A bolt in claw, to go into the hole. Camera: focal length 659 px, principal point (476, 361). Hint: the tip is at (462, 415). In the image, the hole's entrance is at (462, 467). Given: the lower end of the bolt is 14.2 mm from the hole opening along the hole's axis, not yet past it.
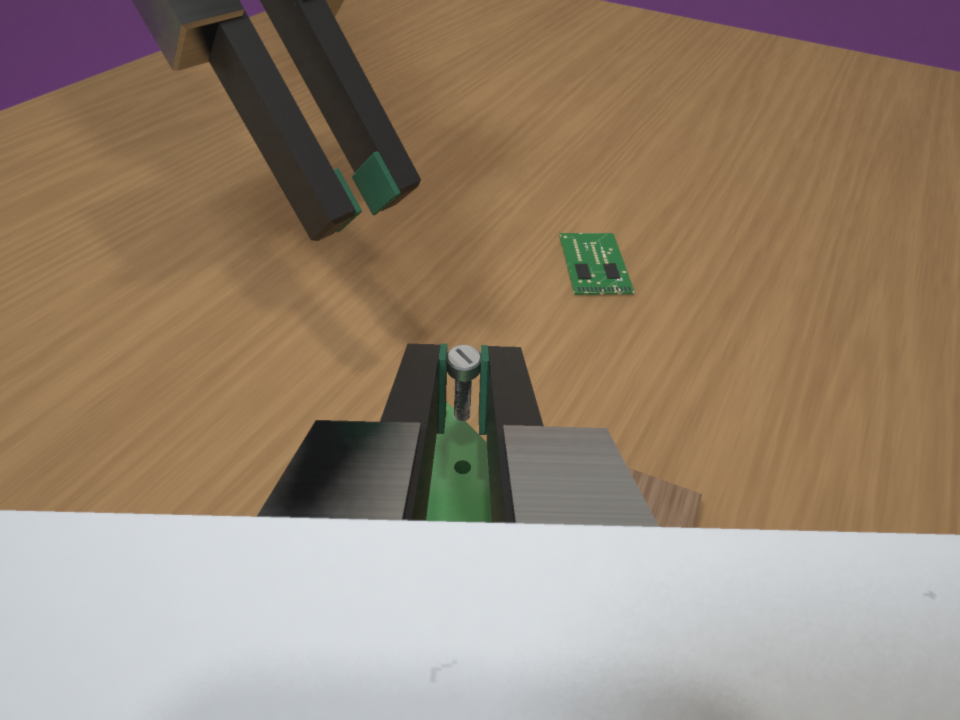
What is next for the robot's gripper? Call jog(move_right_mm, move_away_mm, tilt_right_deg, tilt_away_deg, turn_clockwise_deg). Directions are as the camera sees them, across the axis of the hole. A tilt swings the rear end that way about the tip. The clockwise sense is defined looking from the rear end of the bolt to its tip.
jog(0.5, -8.4, 0, 2, 0)
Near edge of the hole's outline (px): (462, 474)
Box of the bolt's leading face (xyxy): [453, 409, 470, 421]
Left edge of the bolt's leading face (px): (453, 415)
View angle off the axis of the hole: 36°
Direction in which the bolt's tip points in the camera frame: [-0.04, 0.69, 0.72]
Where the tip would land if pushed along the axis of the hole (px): (461, 445)
